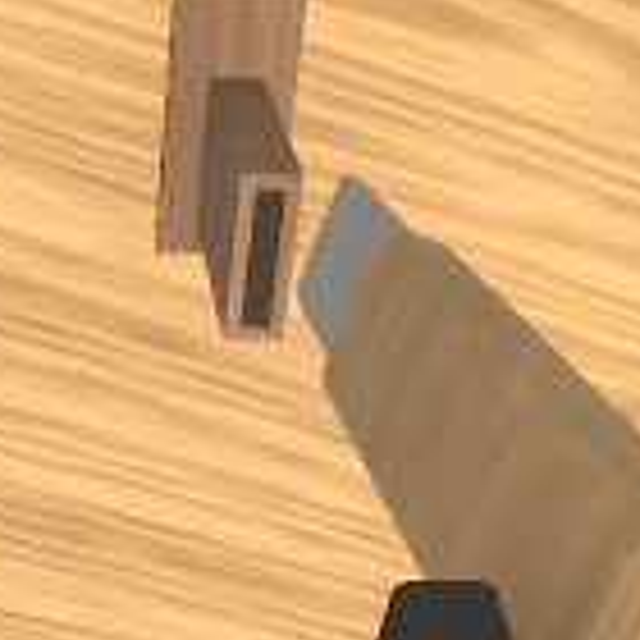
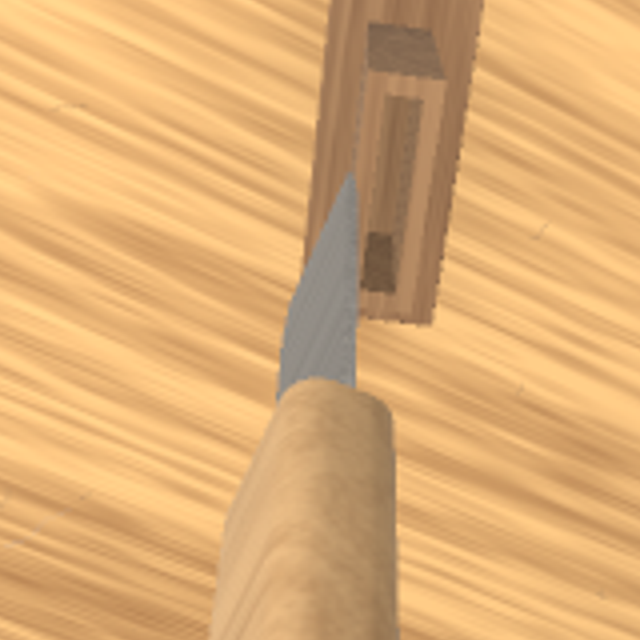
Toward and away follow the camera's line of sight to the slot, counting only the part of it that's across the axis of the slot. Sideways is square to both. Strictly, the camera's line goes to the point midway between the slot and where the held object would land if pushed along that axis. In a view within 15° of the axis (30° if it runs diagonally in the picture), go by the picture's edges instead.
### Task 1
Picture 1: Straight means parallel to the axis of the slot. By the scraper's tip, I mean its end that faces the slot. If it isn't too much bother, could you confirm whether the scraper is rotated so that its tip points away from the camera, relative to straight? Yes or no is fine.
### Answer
Yes
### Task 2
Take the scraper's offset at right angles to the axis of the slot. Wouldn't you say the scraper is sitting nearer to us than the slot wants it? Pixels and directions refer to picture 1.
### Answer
Yes
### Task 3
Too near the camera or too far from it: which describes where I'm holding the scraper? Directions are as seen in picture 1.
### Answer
Too near the camera.
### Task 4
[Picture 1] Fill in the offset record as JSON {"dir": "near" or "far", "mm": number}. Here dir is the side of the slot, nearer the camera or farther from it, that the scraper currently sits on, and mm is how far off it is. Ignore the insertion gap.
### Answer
{"dir": "near", "mm": 2}
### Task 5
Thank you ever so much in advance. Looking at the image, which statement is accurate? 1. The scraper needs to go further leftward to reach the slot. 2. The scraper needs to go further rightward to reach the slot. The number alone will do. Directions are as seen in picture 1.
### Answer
1
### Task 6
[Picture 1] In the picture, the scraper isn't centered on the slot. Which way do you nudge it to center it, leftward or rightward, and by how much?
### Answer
Leftward, 10 mm
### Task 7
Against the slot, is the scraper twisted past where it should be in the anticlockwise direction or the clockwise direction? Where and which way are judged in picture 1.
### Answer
clockwise
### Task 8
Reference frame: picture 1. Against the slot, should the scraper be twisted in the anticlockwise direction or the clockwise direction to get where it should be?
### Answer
anticlockwise
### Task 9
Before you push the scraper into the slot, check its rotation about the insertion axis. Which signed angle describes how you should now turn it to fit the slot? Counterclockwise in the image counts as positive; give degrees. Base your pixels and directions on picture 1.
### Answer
+16°
